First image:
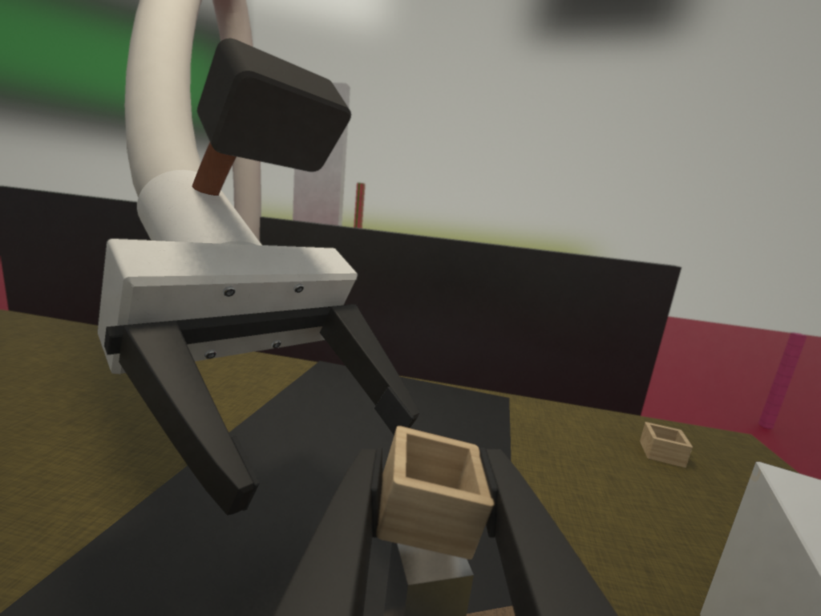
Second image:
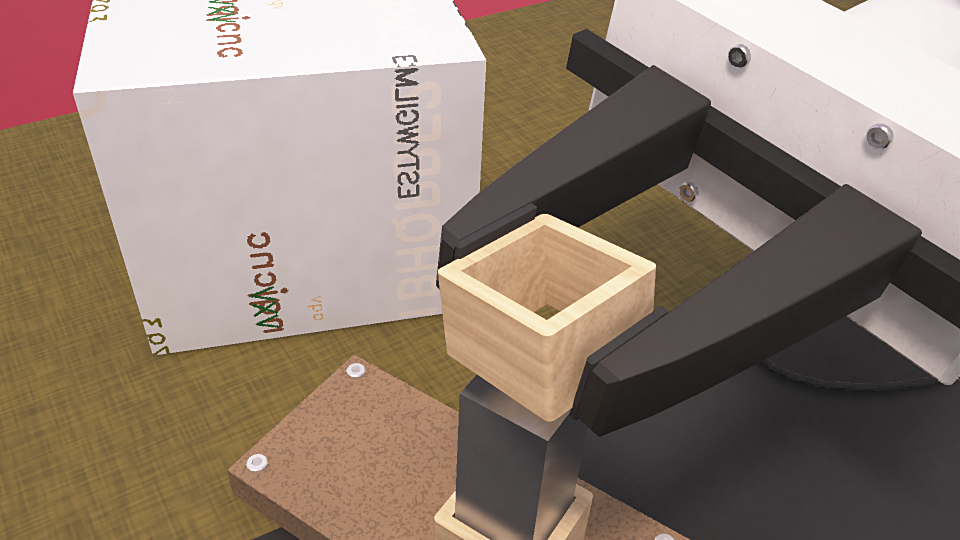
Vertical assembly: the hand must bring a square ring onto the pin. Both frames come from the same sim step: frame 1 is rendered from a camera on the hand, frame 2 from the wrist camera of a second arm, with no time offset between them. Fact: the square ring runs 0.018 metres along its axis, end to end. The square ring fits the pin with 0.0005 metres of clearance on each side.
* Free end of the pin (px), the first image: (431, 550)
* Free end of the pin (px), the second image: (529, 384)
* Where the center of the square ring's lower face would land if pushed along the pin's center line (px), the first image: (418, 548)
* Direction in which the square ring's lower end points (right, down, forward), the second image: [0.07, 0.83, 0.55]
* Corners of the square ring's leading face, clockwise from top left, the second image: (444, 353), (546, 290), (654, 348), (549, 425)
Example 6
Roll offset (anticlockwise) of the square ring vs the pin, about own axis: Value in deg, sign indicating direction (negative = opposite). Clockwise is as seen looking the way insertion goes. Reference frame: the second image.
-14.3
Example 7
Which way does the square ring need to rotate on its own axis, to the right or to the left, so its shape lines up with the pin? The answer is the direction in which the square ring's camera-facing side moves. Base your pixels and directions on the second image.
Right
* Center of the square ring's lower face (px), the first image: (423, 512)
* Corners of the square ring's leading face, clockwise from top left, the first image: (382, 472), (460, 491), (473, 561), (375, 539)
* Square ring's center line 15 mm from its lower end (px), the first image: (437, 470)
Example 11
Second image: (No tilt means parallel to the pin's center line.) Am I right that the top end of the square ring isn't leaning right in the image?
Yes
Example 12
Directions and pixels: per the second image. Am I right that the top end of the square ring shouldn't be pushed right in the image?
No
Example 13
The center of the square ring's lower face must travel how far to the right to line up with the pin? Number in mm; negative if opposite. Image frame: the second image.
-2.7
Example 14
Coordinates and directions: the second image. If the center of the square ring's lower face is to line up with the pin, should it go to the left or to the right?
Left
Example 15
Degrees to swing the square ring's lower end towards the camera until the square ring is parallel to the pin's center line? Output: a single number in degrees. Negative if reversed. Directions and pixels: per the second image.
-6.2
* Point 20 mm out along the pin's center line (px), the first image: (439, 495)
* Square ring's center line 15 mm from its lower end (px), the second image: (546, 283)
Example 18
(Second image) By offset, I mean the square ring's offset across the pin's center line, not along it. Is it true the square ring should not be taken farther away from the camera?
No
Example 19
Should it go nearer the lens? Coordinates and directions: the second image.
No
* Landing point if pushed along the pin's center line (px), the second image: (541, 398)
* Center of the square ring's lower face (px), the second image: (548, 351)
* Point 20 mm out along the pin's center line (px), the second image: (538, 310)
